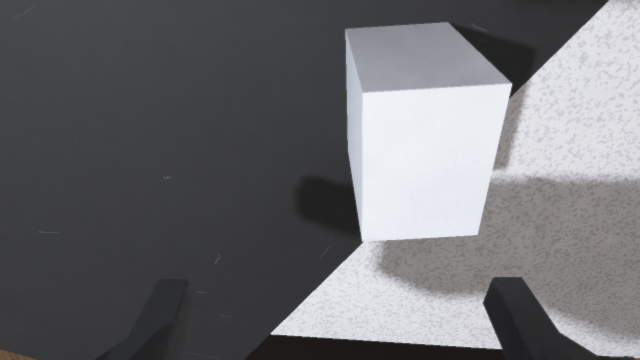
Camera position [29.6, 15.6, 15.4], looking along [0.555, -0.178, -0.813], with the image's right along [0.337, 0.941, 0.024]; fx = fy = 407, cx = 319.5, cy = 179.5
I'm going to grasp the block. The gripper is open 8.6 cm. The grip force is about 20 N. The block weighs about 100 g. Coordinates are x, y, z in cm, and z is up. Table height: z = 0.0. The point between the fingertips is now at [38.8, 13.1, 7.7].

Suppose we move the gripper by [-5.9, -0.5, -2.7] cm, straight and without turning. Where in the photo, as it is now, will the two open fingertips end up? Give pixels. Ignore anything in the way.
[83, 80] and [408, 83]

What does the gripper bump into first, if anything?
The block

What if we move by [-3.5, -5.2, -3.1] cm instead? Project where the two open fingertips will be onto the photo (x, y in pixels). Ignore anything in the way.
[17, 186] and [283, 186]

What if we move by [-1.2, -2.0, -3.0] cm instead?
[141, 216] and [393, 216]

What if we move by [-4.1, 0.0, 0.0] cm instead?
[102, 186] and [468, 187]

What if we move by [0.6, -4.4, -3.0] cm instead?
[113, 266] and [342, 265]

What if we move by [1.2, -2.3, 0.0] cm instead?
[145, 332] and [418, 330]

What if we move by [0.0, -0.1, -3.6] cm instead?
[212, 212] and [448, 212]
